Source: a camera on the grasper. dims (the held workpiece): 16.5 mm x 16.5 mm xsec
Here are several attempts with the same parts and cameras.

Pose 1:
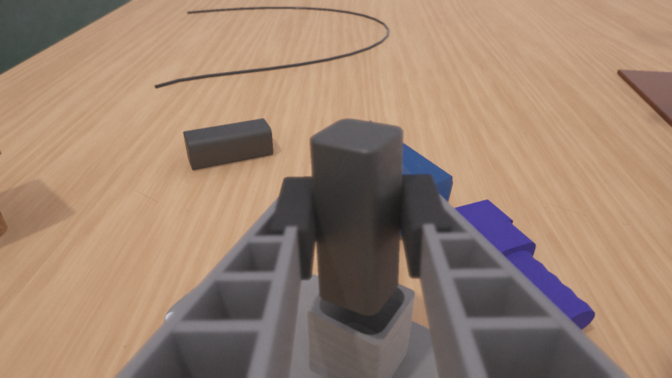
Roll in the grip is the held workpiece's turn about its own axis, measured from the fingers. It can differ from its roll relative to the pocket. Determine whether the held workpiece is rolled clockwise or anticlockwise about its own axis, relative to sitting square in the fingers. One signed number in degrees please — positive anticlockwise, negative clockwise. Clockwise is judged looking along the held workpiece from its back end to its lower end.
-29

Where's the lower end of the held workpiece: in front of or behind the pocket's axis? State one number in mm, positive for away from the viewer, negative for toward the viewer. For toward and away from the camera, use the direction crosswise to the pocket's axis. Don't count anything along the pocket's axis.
-5.6

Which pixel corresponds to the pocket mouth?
[362, 300]

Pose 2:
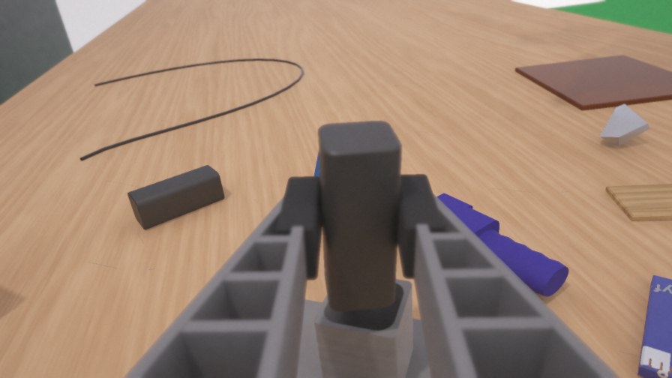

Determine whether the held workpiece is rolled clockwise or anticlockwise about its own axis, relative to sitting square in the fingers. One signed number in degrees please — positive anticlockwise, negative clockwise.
8

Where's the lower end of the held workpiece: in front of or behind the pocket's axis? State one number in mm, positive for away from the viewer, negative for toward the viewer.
-6.5

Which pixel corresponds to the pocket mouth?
[364, 301]

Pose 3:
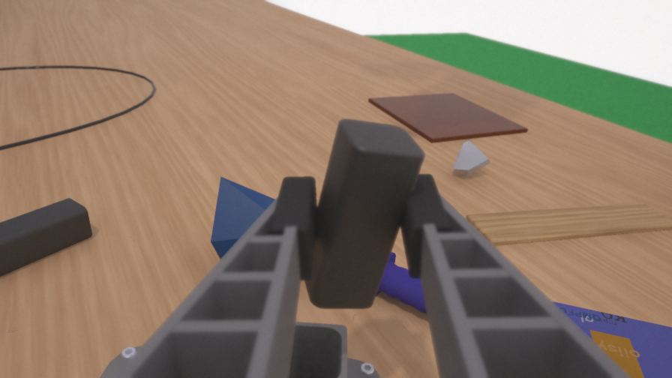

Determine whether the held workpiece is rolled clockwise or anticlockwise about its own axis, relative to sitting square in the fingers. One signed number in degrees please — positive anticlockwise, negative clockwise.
15

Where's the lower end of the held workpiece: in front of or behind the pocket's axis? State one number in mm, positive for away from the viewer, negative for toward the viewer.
0.2

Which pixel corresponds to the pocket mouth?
[306, 351]

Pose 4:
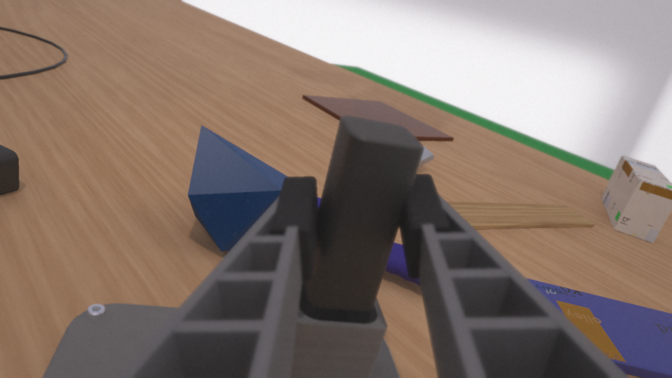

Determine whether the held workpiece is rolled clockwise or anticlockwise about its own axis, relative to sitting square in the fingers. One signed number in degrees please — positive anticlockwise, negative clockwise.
11

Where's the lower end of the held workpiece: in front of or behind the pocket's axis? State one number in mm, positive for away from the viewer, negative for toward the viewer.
0.1

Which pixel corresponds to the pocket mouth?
[335, 296]

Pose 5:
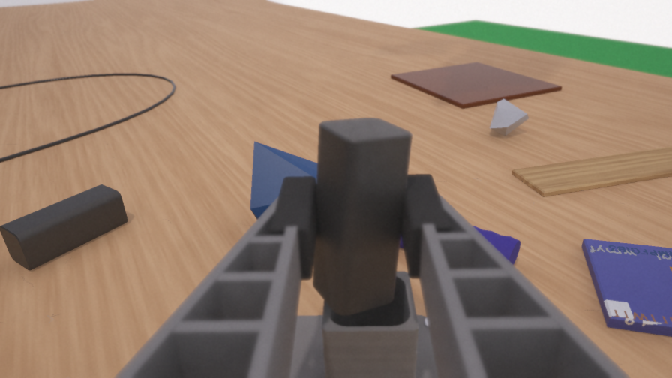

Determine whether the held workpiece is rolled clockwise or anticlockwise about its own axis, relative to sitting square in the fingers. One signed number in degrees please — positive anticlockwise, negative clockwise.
29

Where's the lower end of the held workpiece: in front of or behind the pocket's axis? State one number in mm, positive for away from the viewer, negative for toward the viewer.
-0.4

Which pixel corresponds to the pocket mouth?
[368, 298]

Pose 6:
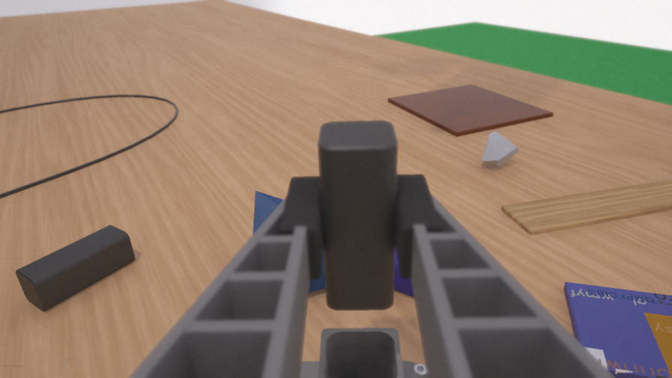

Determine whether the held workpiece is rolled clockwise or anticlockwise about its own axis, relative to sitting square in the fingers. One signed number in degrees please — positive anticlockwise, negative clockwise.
0

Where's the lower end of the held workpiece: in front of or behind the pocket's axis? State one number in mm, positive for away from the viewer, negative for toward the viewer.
0.0

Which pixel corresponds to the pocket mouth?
[360, 357]

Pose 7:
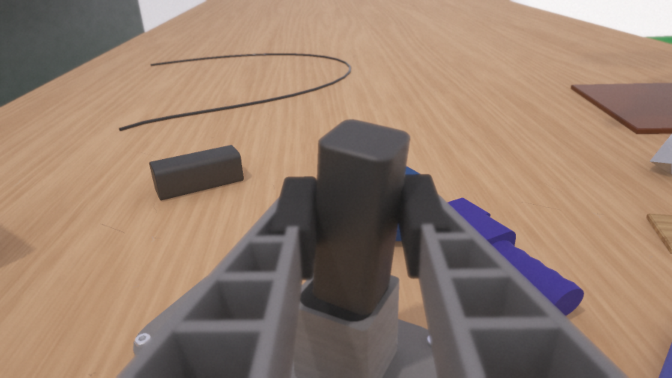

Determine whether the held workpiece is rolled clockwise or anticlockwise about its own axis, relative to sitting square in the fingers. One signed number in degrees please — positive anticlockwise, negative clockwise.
-25

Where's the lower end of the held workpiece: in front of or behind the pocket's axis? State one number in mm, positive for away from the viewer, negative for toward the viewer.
-0.9

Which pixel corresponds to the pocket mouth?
[344, 290]

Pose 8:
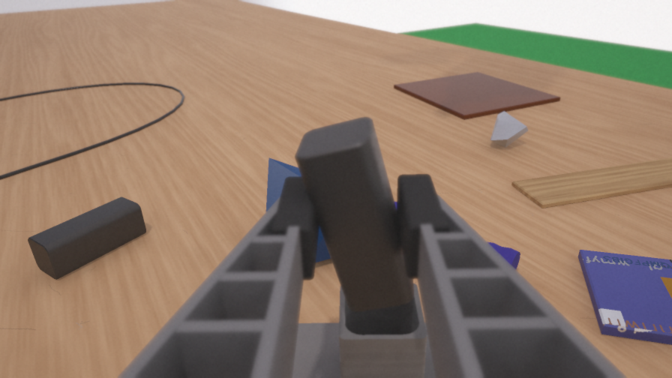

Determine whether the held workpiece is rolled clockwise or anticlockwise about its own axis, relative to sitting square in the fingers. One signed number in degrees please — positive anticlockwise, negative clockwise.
-4

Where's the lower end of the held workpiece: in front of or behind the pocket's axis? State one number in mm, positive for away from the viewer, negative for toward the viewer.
-5.7

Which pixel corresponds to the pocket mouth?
[380, 308]
